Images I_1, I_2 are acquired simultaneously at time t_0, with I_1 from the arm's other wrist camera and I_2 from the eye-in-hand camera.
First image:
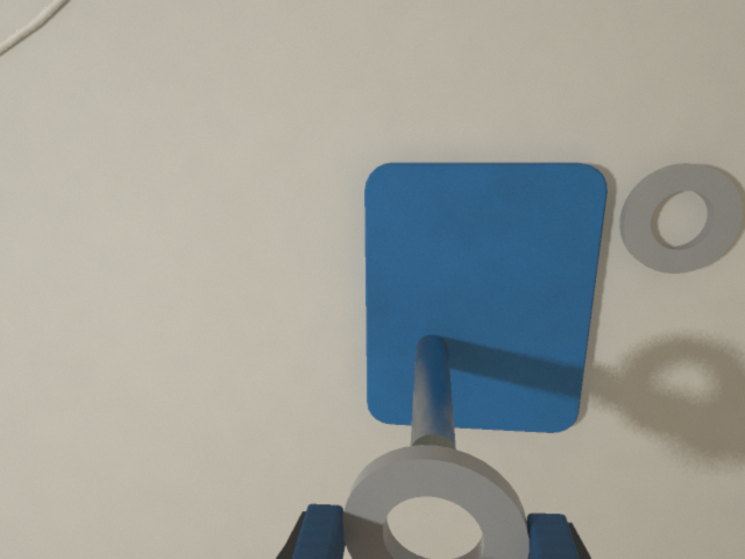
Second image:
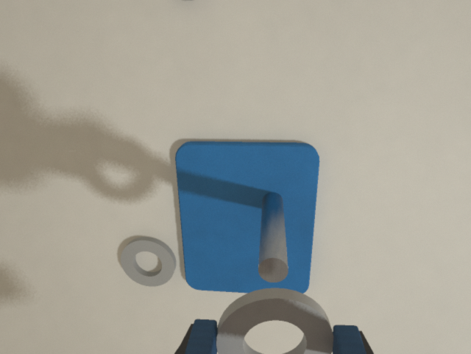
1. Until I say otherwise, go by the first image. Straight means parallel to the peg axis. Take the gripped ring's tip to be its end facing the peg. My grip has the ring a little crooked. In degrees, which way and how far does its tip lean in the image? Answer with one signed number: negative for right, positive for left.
-5°
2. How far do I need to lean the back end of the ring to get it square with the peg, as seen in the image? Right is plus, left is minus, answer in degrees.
5°
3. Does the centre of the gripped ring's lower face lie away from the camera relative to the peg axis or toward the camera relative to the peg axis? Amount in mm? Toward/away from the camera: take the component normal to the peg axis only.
Toward, 3.6 mm
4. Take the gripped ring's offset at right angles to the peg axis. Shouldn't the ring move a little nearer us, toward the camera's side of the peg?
No
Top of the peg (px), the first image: (433,454)
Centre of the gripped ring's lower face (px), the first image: (434,521)
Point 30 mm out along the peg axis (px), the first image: (434,550)
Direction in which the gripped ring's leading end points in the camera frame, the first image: [0.19, -0.30, 0.94]
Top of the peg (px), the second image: (273,270)
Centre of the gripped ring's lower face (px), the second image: (273,332)
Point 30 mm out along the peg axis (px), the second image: (273,333)
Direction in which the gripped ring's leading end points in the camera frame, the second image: [0.02, -0.37, 0.93]
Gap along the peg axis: 26.3 mm
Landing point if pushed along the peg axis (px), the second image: (273,278)
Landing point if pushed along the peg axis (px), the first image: (433,441)
